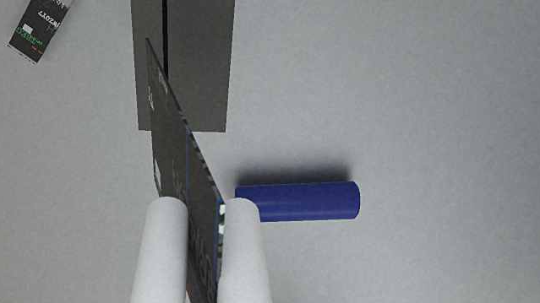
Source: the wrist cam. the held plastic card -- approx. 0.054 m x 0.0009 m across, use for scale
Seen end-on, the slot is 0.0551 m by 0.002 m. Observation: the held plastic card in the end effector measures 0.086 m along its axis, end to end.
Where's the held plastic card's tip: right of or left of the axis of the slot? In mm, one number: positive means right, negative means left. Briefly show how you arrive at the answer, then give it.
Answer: Tip at (151,116), slot at (165,61)
Gap along the axis ≈ 58.0 mm
Pushed straight in, it lands at (164,56)
Its miss has a component of 2.4 px left
Scale that way ≈ 2.25 px/mm
Offset = 2.4 / 2.25 = 1.1 mm
=> -1.1
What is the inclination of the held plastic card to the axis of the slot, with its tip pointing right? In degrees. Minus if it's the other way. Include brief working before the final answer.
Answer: Tip at (151,116)
50 mm back along its center line: (181,202)
If it were straight, that would be at (133,202)
The difference has a component of 47.4 px right
At about 3.73 px/mm, that's 47.4 / 3.73 = 12.7 mm
Its rear end leans asin(12.7 / 50) = 15° that way, so its tip points left
=> -15
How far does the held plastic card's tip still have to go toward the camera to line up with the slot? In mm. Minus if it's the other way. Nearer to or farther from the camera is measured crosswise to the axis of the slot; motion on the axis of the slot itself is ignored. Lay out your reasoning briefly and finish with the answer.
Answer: Tip at (151,116), slot at (165,61)
Gap along the axis ≈ 58.0 mm
Pushed straight in, it lands at (164,56)
Its miss has a component of 4.4 px toward the camera
Scale that way ≈ 2.22 px/mm
Offset = 4.4 / 2.22 = 2.0 mm
=> -2.0
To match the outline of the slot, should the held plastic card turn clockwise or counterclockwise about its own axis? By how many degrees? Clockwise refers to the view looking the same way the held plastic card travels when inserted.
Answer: clockwise, 1°
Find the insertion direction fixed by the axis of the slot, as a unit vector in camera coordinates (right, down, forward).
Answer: [0.06, -0.64, 0.76]
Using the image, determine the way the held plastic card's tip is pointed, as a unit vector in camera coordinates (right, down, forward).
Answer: [-0.20, -0.64, 0.74]
